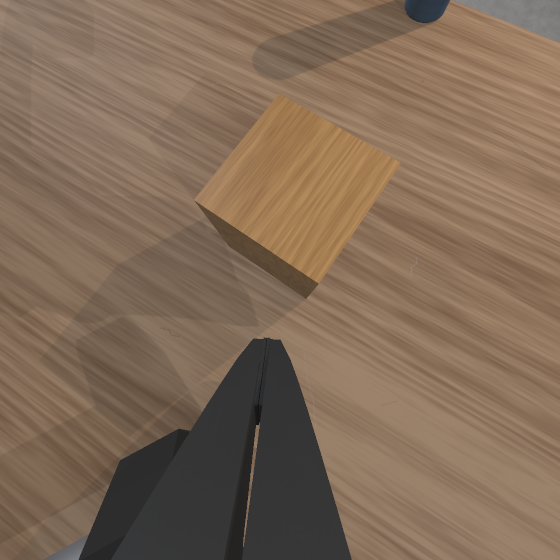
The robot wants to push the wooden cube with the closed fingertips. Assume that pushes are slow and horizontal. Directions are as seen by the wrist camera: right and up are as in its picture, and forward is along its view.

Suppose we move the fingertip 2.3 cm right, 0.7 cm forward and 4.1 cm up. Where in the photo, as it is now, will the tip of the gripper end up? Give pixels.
(308, 270)

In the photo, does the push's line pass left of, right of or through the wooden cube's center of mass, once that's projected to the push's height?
Right of it

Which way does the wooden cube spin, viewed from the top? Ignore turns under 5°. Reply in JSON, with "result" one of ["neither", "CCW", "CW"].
{"result": "CCW"}

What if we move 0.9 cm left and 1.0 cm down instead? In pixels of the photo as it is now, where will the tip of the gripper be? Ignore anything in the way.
(251, 364)

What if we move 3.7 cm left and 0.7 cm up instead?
(199, 334)

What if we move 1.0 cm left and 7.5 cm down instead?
(248, 486)
